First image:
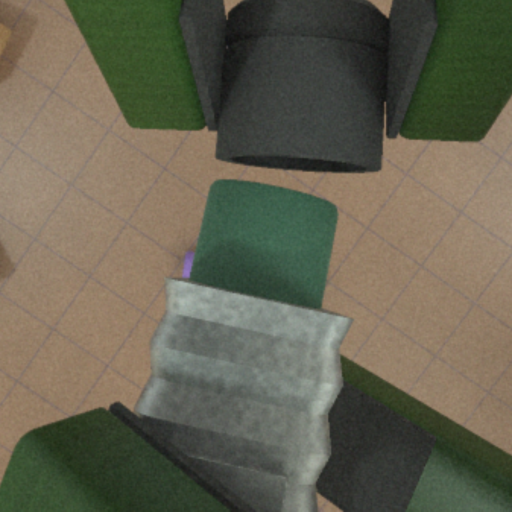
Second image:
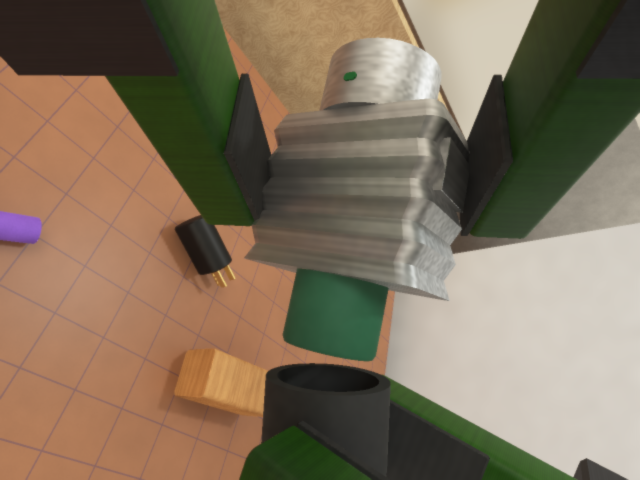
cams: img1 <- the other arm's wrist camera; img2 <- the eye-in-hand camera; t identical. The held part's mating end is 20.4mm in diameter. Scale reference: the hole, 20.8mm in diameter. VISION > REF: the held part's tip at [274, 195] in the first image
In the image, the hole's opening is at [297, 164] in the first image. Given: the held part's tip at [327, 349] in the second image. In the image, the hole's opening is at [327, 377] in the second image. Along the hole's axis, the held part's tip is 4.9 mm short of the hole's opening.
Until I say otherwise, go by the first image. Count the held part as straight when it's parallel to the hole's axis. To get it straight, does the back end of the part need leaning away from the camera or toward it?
Away from the camera
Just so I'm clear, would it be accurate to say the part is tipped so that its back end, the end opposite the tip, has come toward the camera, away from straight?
Yes
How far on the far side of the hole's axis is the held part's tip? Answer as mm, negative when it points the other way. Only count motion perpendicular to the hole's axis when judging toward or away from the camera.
2.0
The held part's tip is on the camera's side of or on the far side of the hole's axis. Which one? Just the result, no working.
Far side
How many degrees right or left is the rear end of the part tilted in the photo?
7° left.
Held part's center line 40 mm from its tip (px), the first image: [218, 467]
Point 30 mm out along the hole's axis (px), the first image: [282, 366]
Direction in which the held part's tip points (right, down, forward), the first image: [0.21, -0.96, 0.20]
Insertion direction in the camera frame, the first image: [0.08, -0.99, 0.11]
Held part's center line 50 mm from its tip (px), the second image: [372, 130]
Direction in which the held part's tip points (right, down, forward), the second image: [-0.21, 0.97, -0.13]
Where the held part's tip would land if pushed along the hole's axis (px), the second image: [326, 372]
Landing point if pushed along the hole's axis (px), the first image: [277, 164]
